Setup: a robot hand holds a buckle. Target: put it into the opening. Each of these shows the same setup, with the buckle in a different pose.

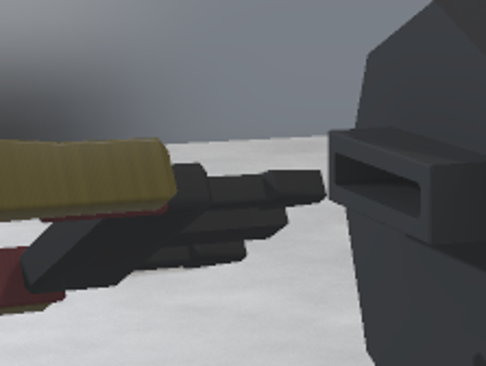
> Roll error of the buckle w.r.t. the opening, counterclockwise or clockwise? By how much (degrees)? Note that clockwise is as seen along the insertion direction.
counterclockwise, 29°

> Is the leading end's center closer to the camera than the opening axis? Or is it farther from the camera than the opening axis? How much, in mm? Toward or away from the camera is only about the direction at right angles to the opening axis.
closer, 5.0 mm

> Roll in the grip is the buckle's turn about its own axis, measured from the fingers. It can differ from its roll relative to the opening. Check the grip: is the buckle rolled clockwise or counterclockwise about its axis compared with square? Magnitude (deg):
0°
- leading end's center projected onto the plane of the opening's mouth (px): (387, 209)
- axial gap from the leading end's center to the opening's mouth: 20.9 mm

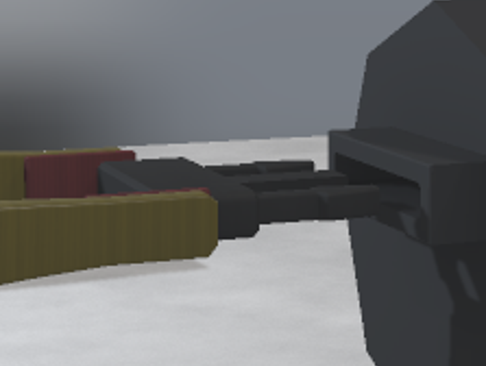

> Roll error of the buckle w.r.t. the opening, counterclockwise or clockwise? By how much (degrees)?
0°

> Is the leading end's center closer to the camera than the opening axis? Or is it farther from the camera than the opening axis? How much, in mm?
0.0 mm

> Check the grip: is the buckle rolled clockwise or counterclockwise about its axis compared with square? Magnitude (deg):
0°
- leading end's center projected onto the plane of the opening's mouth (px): (374, 183)
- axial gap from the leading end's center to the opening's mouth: 6.5 mm

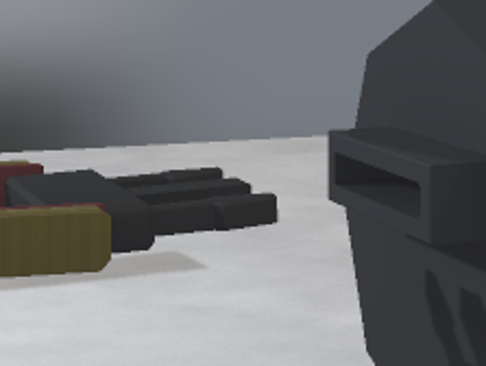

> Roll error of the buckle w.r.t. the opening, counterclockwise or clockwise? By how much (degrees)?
0°

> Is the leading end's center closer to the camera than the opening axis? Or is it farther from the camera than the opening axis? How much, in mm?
farther, 10.0 mm

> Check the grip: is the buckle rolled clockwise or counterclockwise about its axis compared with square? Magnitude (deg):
0°
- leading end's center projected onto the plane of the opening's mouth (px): (353, 186)
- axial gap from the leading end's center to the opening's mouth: 21.3 mm

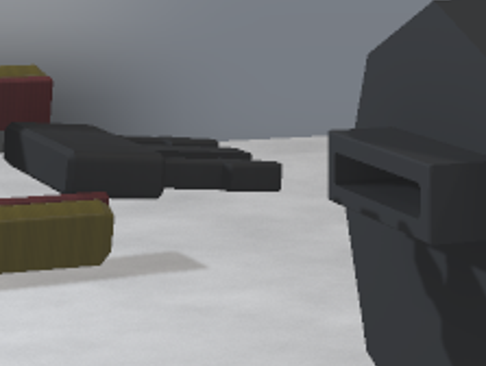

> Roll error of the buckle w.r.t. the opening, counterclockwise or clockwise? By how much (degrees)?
0°

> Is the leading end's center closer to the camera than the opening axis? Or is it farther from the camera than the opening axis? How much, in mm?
farther, 13.7 mm

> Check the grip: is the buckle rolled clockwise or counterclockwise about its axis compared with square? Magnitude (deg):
counterclockwise, 21°
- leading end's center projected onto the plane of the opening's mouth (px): (344, 157)
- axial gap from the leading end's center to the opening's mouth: 19.9 mm

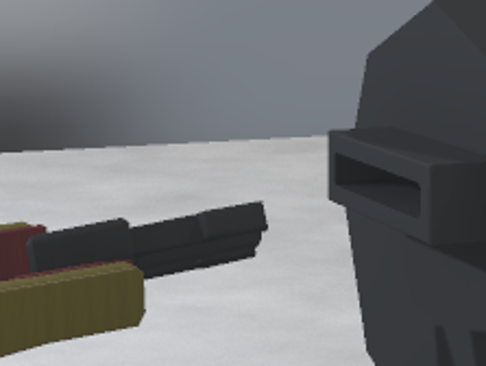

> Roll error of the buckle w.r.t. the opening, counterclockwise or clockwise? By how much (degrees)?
counterclockwise, 22°

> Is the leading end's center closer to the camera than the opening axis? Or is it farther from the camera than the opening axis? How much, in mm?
farther, 5.8 mm

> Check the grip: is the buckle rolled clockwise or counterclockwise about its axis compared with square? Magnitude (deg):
counterclockwise, 25°
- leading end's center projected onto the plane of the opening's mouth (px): (365, 221)
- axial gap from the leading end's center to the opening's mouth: 20.9 mm

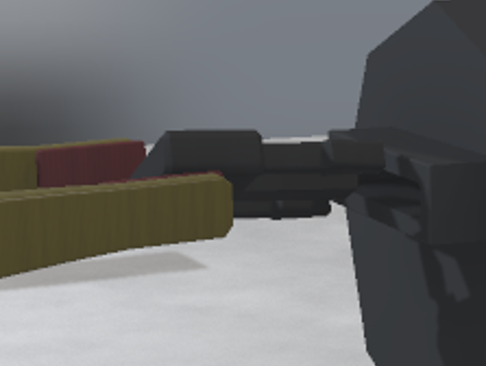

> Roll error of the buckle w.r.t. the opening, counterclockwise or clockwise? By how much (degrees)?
counterclockwise, 25°

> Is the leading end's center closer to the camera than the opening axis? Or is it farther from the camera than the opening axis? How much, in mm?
farther, 3.4 mm

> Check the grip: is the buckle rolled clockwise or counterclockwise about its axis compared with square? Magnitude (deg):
counterclockwise, 24°
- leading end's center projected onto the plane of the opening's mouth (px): (366, 179)
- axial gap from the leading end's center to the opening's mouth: 2.8 mm

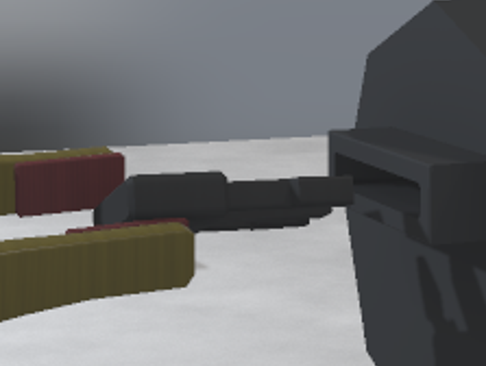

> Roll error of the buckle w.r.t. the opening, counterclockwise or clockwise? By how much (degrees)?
counterclockwise, 18°

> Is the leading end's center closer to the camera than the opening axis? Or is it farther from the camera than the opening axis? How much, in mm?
farther, 5.9 mm

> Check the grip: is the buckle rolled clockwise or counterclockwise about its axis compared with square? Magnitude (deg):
counterclockwise, 25°
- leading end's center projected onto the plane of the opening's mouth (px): (363, 199)
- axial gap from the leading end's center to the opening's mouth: 7.2 mm

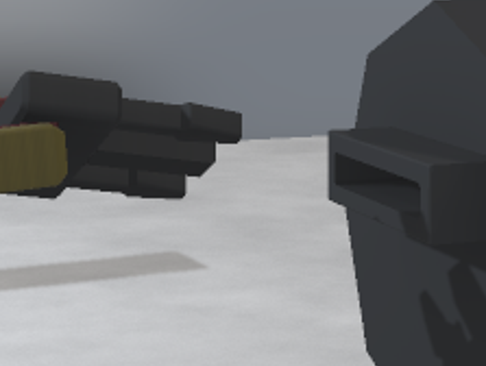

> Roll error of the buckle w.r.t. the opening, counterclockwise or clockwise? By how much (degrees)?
counterclockwise, 29°

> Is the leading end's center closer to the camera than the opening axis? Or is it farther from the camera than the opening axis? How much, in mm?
farther, 15.6 mm
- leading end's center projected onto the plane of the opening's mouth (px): (339, 150)
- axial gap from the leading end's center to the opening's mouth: 26.0 mm
